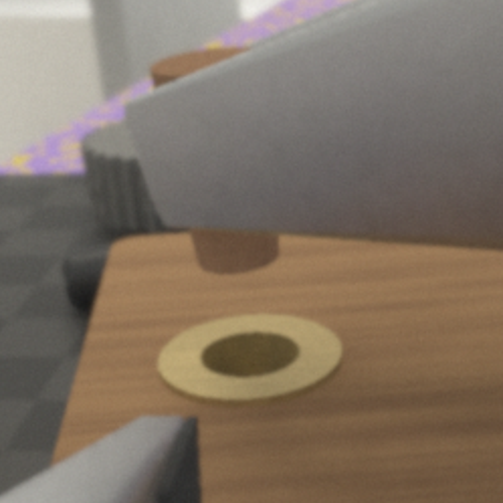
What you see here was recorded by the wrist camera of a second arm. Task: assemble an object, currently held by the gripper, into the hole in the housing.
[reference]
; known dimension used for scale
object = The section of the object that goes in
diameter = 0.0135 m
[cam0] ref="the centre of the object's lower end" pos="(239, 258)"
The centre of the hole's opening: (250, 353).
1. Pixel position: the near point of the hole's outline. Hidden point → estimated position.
(252, 377)
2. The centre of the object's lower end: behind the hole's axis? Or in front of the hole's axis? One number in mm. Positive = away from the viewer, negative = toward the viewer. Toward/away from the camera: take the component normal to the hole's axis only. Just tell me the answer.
0.9
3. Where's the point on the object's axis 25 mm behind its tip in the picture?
(208, 74)
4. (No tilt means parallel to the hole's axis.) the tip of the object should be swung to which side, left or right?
left
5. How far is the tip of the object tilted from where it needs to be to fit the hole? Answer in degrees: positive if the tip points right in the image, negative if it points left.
+4°
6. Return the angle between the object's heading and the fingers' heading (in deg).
80°
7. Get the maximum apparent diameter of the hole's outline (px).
100 px
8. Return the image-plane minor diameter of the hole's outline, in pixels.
45 px
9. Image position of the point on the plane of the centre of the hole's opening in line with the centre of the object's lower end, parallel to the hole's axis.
(248, 350)
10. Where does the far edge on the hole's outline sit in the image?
(248, 332)
